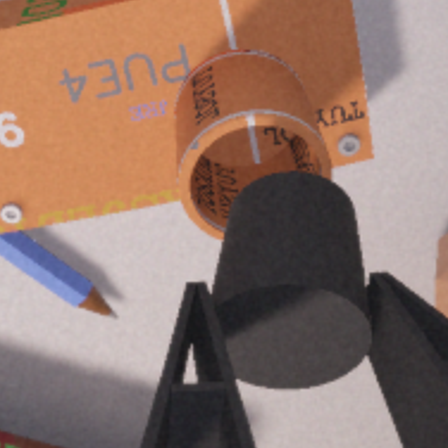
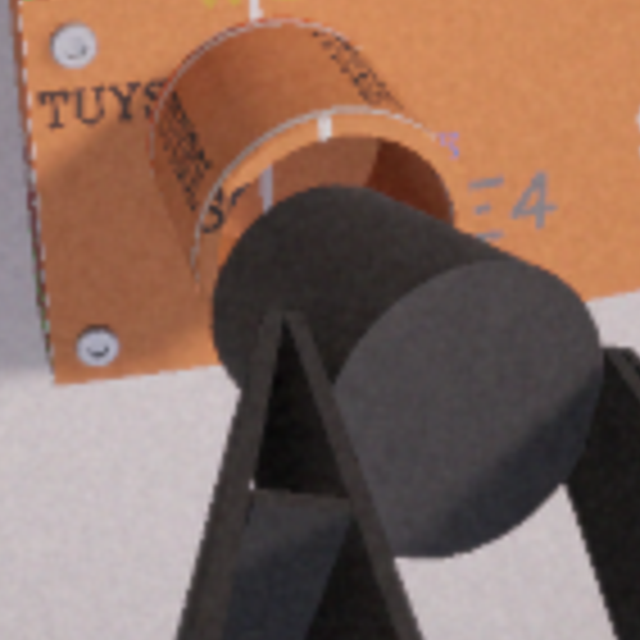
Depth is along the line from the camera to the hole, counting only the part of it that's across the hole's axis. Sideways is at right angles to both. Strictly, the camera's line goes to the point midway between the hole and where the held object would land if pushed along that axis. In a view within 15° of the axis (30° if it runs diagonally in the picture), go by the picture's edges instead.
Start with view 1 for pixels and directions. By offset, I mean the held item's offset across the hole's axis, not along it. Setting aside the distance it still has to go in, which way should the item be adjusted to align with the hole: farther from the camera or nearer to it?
Nearer
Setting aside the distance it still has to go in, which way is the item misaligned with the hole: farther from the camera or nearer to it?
Farther
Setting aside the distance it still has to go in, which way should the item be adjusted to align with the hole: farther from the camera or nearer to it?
Nearer
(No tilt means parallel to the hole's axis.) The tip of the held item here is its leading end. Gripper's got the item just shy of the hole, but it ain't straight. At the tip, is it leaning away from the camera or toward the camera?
Toward
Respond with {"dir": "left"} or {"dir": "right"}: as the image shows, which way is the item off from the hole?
{"dir": "right"}
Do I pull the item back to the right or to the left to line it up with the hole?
left
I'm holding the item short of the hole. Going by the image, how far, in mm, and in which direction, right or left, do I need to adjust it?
5 mm, left
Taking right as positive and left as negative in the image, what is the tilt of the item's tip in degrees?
10°
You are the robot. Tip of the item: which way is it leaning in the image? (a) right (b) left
a
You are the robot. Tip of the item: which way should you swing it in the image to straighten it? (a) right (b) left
b
